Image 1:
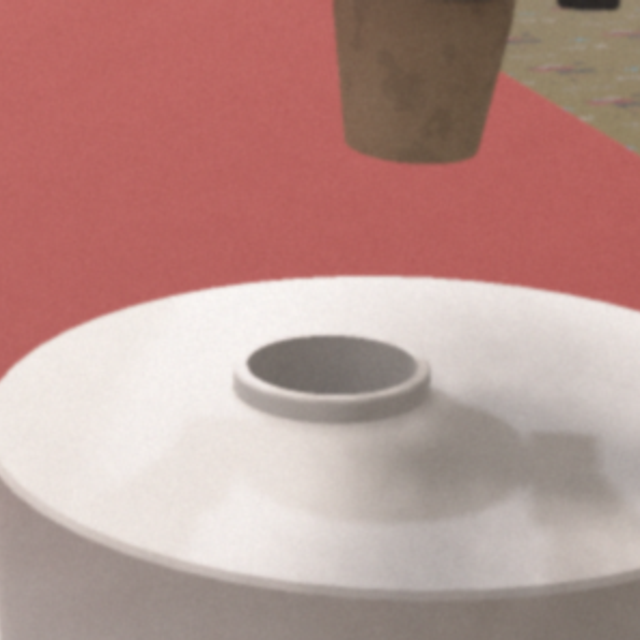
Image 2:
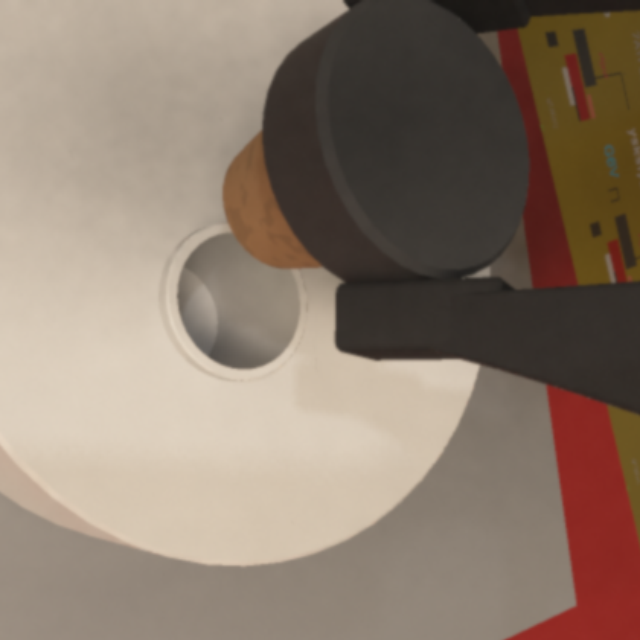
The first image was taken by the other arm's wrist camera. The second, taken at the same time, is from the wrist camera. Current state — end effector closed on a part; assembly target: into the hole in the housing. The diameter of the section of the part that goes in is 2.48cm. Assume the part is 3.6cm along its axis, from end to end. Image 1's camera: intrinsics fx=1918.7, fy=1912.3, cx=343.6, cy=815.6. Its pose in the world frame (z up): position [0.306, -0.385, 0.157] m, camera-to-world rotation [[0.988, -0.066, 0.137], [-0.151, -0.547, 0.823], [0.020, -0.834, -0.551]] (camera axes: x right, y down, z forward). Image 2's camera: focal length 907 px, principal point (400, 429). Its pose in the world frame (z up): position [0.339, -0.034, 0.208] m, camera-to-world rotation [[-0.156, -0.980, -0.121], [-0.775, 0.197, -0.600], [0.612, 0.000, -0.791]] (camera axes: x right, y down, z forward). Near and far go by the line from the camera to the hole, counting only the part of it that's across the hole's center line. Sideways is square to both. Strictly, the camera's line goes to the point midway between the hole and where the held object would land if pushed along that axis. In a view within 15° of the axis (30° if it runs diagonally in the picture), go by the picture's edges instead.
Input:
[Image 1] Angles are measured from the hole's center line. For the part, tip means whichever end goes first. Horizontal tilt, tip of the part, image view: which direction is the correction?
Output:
Right

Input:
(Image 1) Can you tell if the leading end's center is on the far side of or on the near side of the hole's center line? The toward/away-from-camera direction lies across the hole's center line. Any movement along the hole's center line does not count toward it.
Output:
far side

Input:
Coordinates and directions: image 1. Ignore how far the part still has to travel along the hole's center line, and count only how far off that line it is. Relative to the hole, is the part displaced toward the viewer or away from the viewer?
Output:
Away from the viewer

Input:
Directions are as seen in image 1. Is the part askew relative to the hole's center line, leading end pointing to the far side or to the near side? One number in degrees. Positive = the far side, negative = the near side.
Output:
2

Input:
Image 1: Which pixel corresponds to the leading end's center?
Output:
(411, 143)

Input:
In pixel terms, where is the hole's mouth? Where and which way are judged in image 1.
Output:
(332, 364)

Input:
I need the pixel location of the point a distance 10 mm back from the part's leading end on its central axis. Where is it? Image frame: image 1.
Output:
(417, 71)

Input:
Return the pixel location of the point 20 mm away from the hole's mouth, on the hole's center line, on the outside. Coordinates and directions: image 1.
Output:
(334, 228)

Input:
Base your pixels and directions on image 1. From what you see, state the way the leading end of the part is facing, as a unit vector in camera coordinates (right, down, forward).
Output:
[-0.07, 0.81, 0.58]

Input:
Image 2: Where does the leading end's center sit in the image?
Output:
(278, 206)

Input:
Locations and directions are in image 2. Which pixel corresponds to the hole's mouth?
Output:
(241, 301)

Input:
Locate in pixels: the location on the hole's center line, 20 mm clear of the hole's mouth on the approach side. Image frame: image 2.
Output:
(298, 287)

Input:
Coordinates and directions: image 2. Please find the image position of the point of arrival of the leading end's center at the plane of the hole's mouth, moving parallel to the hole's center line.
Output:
(194, 238)

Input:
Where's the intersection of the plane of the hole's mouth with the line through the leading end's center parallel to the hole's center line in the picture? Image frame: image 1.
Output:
(403, 344)
